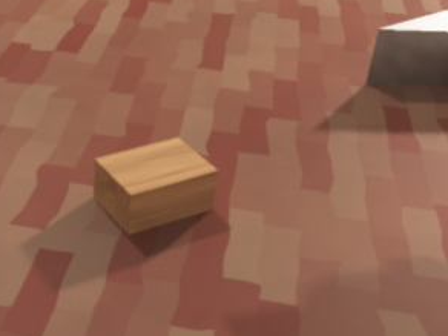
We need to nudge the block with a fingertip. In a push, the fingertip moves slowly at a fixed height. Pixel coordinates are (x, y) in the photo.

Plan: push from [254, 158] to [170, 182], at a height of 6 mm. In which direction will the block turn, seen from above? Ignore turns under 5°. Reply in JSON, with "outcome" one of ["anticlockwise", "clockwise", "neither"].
{"outcome": "neither"}
